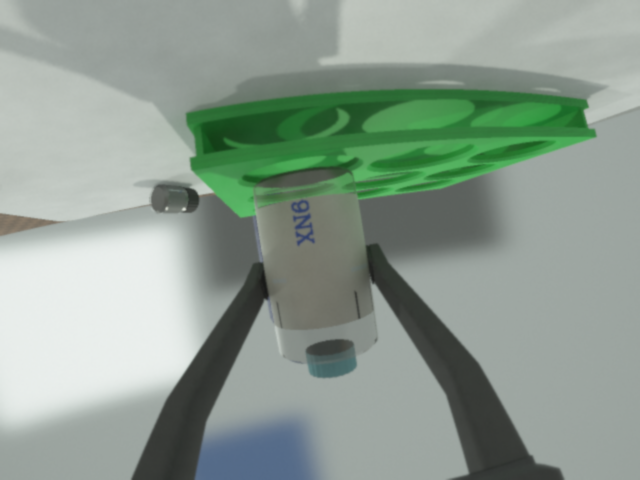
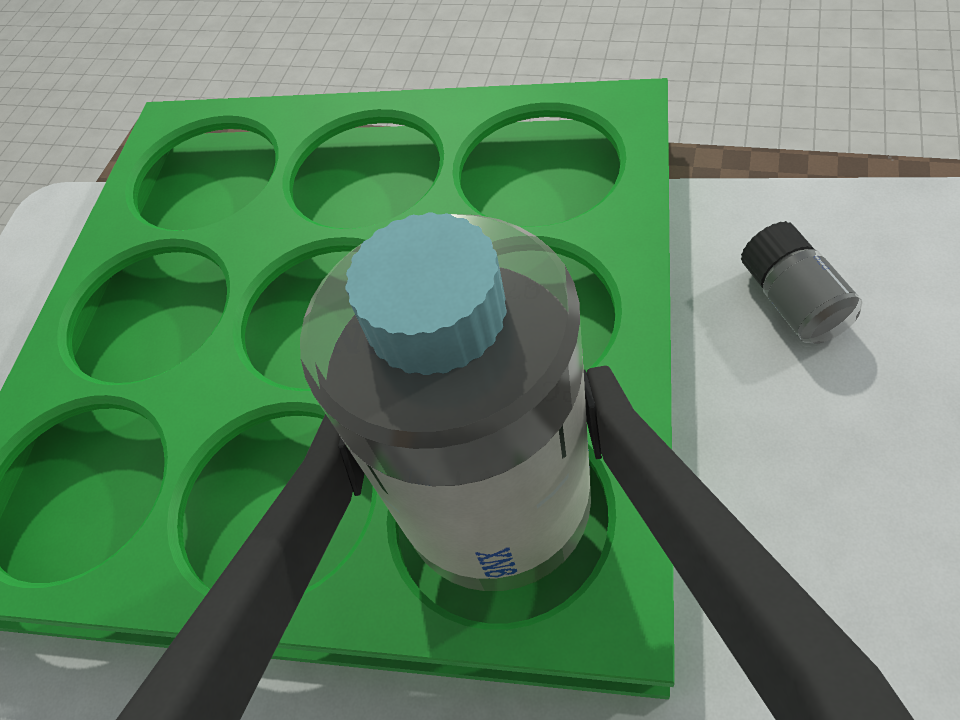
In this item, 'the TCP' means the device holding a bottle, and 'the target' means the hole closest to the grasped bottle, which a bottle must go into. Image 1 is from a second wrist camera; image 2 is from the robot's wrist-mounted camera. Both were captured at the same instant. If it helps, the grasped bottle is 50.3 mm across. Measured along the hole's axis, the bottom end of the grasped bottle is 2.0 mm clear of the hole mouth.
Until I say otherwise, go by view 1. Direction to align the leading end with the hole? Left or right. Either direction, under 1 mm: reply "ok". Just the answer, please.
ok
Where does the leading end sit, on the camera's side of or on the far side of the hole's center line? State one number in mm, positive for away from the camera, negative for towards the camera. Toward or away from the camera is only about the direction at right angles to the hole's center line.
3
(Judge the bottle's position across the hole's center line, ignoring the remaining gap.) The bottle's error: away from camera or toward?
Away from the camera.
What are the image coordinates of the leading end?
(302, 178)
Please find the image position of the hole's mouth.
(300, 173)
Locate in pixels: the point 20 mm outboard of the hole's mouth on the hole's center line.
(307, 213)
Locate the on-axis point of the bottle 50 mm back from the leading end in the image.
(318, 278)
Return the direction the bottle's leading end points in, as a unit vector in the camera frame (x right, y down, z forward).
[-0.16, -0.99, -0.01]
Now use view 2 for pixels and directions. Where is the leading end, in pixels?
(496, 499)
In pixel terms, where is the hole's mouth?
(499, 510)
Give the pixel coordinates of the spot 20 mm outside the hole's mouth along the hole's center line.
(488, 481)
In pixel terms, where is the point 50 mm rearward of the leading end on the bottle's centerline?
(467, 410)
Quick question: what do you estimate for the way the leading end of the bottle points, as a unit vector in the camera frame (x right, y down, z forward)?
[0.14, 0.53, 0.84]
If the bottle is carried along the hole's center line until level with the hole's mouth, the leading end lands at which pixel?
(497, 501)
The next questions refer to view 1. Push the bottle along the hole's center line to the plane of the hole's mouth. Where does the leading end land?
(301, 174)
